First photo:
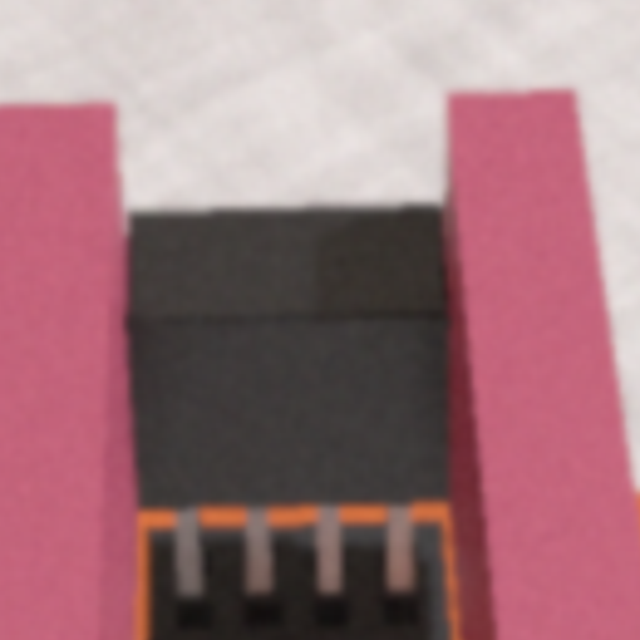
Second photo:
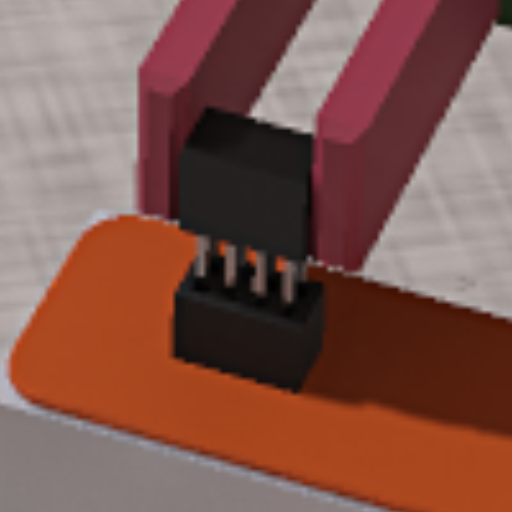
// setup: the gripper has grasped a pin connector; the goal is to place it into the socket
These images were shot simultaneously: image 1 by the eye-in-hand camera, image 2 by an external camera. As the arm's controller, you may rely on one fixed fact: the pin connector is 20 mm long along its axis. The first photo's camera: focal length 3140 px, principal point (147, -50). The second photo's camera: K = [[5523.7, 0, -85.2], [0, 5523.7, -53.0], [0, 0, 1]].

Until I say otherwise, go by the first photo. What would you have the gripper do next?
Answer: It's lined up and straight, so push it straight in.
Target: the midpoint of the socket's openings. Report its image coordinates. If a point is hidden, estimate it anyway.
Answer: (296, 585)
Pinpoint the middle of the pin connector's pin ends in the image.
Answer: (294, 556)
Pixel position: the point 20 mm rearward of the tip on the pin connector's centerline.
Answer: (285, 264)
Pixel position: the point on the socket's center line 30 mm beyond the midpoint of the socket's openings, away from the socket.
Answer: (283, 134)
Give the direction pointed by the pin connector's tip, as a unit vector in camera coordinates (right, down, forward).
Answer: [0.05, 0.80, 0.60]
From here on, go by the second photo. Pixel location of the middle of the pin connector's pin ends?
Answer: (251, 276)
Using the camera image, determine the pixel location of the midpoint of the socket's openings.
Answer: (249, 289)
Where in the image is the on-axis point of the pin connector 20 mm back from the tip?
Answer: (256, 144)
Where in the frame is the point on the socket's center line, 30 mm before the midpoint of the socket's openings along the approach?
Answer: (257, 91)
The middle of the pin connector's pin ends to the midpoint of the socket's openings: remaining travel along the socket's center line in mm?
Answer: 2.1 mm
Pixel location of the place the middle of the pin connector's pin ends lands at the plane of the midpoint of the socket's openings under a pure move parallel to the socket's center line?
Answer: (250, 289)
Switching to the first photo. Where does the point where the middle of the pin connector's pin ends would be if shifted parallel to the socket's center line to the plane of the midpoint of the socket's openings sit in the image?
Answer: (294, 584)
